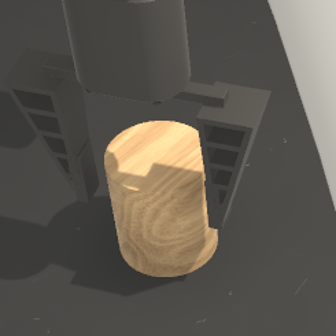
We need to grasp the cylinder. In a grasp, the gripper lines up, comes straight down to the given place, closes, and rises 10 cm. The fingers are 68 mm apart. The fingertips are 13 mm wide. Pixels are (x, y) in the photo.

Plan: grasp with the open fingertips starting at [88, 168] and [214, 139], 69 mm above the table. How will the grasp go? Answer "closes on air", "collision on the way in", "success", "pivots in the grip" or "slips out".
closes on air
